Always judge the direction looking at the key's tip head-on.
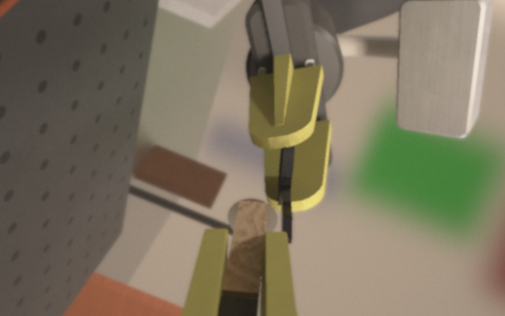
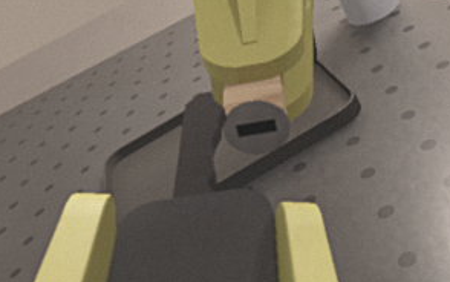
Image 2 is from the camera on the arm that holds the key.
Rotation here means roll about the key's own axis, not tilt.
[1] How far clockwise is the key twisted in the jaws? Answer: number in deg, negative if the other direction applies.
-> 16

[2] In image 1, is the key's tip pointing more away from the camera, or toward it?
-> Toward
